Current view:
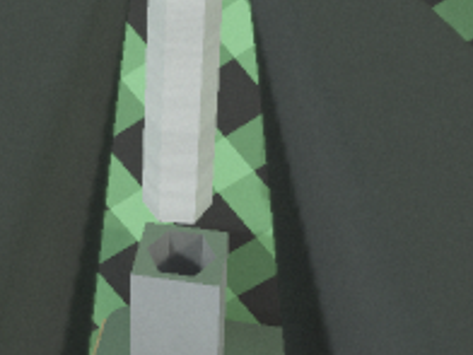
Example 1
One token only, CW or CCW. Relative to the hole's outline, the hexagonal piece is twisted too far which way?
CCW
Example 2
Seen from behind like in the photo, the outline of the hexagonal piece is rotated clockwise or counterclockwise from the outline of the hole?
counterclockwise
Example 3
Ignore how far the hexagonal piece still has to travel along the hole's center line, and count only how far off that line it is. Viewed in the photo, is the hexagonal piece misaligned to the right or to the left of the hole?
Left
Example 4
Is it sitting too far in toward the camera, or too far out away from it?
Too far in toward the camera
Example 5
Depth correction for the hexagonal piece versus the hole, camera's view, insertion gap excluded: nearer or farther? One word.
farther
